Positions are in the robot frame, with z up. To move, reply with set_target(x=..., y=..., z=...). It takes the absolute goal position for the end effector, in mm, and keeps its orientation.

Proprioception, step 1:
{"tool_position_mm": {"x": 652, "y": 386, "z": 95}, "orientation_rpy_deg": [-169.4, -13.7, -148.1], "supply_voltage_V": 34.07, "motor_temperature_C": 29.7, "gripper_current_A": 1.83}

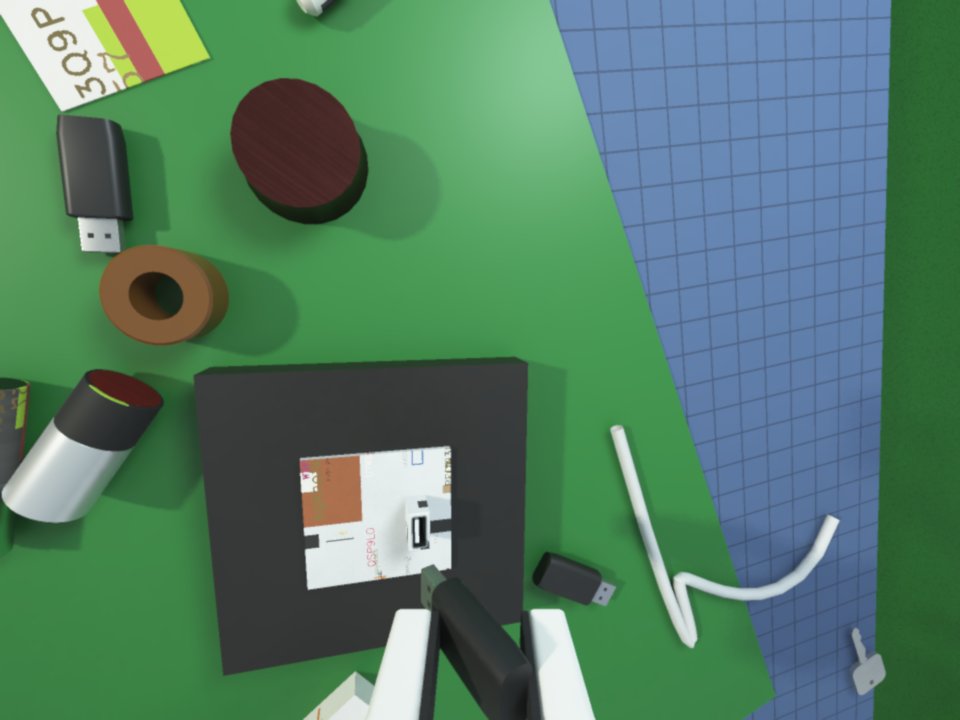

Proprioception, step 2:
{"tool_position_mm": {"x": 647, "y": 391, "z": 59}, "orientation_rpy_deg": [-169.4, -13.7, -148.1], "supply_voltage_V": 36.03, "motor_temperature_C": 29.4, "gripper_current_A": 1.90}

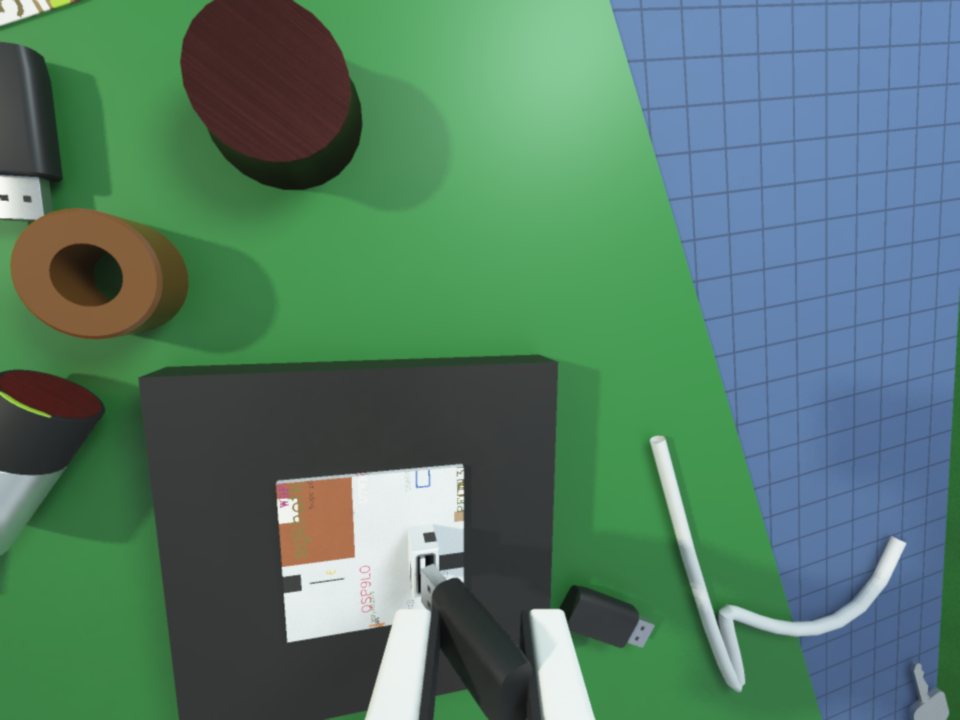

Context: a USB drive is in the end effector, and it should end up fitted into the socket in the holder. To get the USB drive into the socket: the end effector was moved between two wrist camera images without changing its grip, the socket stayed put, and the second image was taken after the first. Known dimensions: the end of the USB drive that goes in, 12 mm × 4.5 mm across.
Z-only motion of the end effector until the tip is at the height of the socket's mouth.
set_target(x=647, y=391, z=56)

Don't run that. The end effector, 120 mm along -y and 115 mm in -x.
set_target(x=532, y=271, z=59)
